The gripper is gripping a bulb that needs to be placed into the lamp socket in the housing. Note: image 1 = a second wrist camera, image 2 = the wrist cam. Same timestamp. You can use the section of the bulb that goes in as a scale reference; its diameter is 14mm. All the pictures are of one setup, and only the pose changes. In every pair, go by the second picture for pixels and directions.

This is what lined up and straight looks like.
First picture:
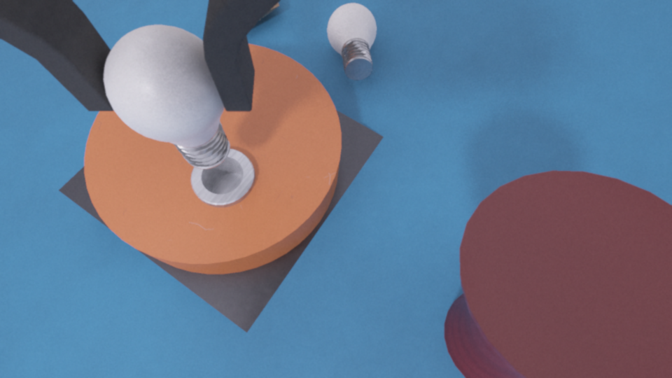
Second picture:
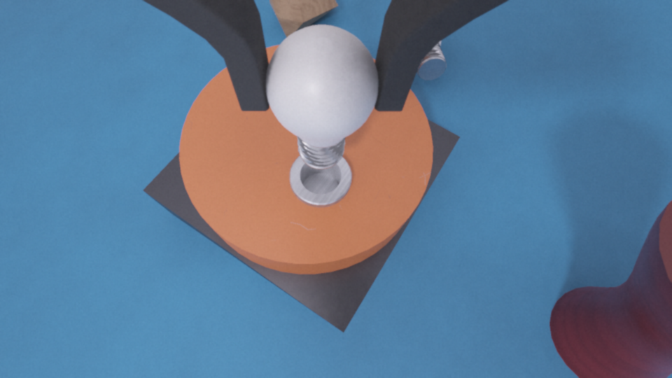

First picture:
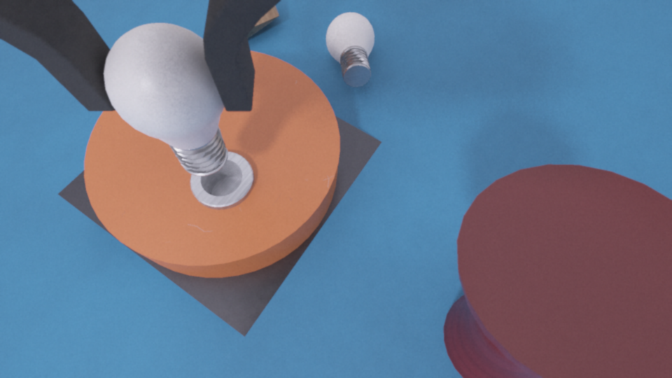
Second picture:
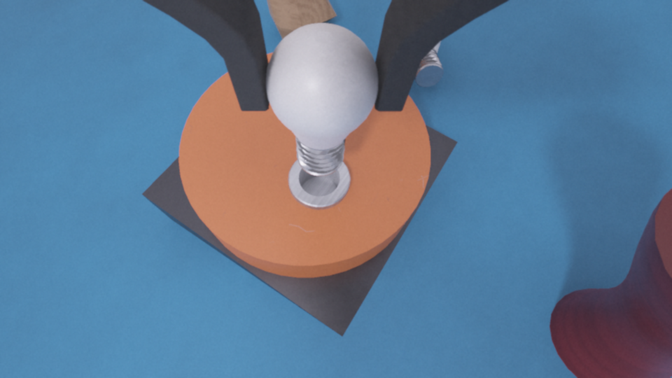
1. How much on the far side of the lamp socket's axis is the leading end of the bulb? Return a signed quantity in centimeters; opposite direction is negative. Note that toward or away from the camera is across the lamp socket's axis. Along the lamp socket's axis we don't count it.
-0.29

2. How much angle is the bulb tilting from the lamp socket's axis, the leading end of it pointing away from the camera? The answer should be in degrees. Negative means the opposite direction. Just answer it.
-4

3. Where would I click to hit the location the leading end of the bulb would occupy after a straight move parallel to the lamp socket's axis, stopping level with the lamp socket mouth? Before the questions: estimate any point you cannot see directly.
(319, 185)

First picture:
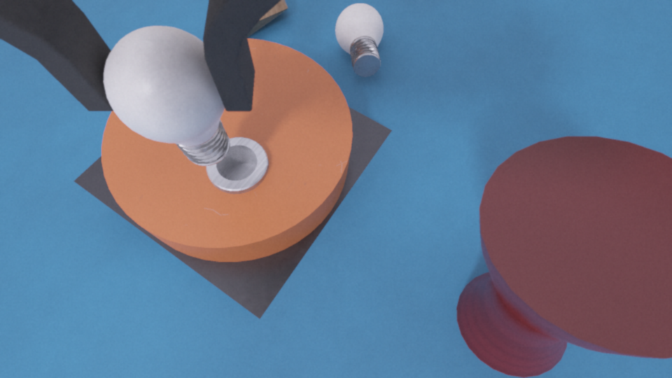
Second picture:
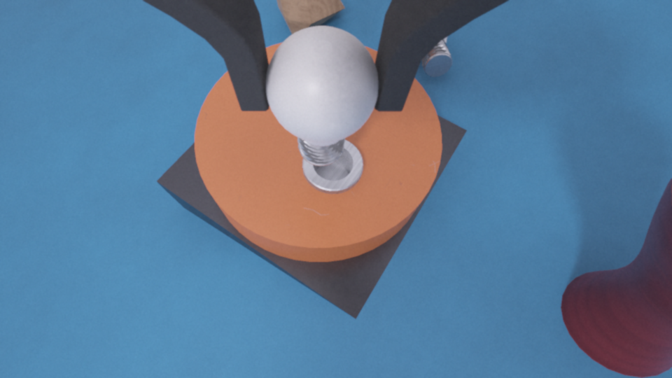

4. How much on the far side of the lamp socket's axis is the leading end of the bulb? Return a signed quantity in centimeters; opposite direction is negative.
-0.49

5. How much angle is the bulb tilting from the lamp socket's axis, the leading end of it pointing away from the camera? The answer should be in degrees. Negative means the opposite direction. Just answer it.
+5

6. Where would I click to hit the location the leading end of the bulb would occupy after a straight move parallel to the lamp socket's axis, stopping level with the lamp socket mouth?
(320, 174)
